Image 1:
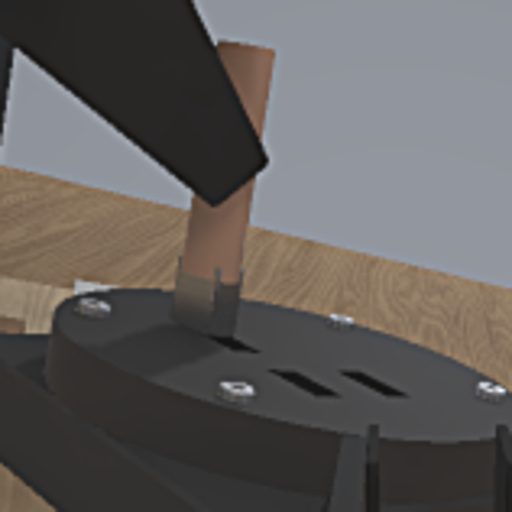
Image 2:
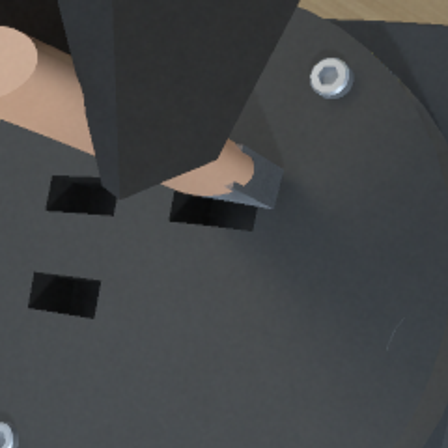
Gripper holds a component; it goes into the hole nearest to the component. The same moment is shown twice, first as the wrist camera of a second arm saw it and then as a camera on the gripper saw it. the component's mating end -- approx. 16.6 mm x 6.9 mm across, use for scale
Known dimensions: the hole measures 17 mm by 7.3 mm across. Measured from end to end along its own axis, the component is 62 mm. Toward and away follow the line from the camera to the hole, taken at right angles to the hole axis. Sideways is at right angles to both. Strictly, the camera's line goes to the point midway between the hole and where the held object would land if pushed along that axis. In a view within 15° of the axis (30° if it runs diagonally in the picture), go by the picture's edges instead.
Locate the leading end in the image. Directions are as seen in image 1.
[201, 327]

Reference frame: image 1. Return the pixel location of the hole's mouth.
[225, 340]

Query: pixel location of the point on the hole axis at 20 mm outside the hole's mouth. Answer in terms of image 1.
[243, 253]

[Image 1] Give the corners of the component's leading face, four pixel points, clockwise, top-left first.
[171, 319], [195, 320], [232, 337], [207, 335]

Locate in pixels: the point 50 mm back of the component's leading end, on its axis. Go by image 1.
[237, 101]

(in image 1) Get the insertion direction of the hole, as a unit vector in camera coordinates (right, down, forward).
[-0.24, 0.93, 0.27]

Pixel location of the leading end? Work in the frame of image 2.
[236, 182]

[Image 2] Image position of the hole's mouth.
[213, 205]

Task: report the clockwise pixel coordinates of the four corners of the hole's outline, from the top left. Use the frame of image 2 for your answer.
[176, 181], [261, 189], [252, 231], [168, 221]

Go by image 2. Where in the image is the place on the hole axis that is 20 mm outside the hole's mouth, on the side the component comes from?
[142, 177]

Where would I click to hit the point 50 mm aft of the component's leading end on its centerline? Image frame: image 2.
[42, 90]

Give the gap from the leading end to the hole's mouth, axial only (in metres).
0.001 m

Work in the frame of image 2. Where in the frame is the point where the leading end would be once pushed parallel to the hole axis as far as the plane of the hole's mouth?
[240, 184]

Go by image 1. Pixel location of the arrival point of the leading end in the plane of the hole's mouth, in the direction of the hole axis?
[199, 333]

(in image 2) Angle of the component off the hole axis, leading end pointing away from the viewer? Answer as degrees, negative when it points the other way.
3

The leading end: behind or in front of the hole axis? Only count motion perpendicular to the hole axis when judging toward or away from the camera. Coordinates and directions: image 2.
in front

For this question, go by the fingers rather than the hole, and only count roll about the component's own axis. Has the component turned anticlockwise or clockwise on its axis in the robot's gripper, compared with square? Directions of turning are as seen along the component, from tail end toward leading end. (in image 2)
anticlockwise

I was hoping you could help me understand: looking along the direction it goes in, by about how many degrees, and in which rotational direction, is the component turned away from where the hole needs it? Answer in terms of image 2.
3° clockwise

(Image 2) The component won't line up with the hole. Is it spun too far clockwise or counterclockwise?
It's spun 3° too far clockwise.
